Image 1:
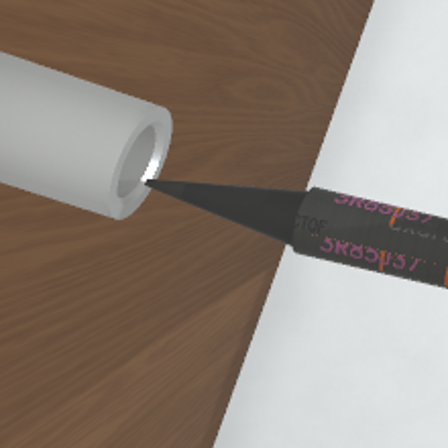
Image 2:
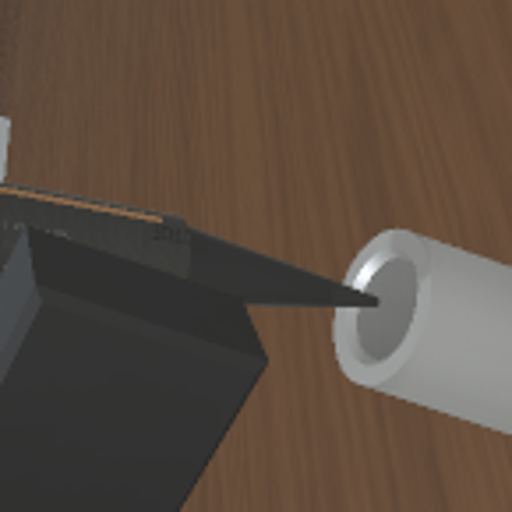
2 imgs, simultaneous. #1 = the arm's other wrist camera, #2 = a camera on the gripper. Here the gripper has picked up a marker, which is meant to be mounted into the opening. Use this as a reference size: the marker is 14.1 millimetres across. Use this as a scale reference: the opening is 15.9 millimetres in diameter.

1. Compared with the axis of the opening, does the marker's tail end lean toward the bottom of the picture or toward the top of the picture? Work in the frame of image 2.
down
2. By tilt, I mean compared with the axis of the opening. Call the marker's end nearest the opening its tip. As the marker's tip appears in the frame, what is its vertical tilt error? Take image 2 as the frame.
Tip tilted up
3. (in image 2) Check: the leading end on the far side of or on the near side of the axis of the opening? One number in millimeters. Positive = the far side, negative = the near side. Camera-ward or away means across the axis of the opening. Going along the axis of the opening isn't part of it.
-3.8
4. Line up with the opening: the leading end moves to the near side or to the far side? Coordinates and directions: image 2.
far side
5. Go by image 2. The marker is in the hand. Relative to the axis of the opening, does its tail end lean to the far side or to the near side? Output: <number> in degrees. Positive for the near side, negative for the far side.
-1
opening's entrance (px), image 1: (142, 163)
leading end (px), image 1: (146, 182)
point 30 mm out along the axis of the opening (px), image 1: (285, 210)
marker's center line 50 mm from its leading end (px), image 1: (388, 239)
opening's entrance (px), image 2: (379, 305)
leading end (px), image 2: (377, 302)
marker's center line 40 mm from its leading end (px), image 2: (124, 254)
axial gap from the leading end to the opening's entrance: 2.9 mm
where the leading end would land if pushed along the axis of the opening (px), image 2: (393, 307)
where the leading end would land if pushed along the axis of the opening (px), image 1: (132, 177)
